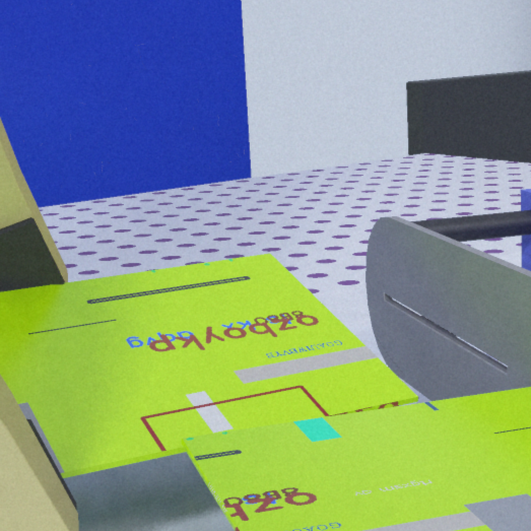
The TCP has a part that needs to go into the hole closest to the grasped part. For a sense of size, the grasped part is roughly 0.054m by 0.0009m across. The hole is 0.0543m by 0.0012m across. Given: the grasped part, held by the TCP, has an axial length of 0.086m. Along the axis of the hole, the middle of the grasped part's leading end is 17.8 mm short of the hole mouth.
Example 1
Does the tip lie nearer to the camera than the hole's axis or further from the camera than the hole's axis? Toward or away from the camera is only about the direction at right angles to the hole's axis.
Nearer

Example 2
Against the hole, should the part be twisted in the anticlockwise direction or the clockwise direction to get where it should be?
anticlockwise

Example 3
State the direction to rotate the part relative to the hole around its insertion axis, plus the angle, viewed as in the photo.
counterclockwise, 14.7°

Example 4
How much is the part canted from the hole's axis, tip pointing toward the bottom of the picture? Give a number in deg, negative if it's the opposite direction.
-2.8

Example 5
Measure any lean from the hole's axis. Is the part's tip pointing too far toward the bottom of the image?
No

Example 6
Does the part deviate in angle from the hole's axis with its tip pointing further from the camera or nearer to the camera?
Further

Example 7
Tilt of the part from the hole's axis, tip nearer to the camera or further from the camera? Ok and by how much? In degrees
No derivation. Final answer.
Further, 8.7°

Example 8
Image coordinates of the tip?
(337, 319)

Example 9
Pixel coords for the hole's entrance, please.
(438, 329)

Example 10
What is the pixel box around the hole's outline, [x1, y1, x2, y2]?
[385, 294, 503, 372]

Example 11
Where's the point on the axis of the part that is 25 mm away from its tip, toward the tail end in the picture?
(196, 344)

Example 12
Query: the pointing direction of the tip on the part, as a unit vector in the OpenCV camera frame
[0.88, -0.14, 0.45]

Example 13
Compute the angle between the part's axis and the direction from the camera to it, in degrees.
64.6°

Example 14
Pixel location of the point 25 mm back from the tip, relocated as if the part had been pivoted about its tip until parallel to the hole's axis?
(189, 337)

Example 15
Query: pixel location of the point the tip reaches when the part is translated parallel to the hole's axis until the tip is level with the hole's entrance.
(436, 307)
